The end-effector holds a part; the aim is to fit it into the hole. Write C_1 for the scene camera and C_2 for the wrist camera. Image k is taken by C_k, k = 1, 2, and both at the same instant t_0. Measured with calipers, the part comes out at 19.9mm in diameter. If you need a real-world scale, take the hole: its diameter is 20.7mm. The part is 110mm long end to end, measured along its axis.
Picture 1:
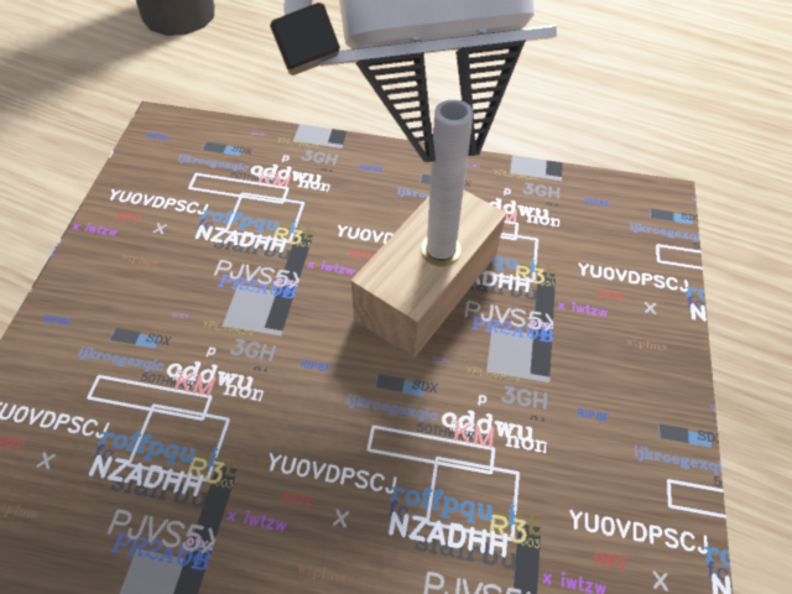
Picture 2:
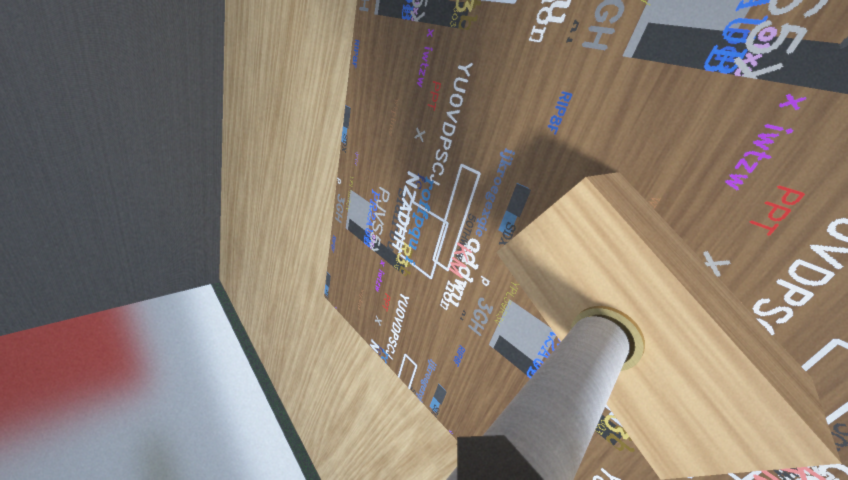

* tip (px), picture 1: [441, 246]
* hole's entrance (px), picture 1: [441, 248]
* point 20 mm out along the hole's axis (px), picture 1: [443, 229]
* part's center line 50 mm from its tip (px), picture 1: [446, 193]
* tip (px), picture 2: [599, 341]
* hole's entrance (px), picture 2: [604, 339]
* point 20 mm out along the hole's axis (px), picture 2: [587, 363]
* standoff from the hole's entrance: 3 mm
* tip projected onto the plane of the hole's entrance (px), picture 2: [601, 338]
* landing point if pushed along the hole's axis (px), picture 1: [441, 249]

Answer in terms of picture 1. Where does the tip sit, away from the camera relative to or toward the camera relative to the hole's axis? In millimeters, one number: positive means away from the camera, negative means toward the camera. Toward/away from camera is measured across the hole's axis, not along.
-1

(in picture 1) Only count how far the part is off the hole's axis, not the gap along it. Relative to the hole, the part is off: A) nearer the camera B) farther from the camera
A

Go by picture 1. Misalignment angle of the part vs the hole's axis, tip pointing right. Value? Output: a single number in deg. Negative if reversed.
1.5

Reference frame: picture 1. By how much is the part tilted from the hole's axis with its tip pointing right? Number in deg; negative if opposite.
1.5

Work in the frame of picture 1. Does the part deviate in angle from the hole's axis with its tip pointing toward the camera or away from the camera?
toward

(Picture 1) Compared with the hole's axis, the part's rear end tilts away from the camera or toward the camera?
away
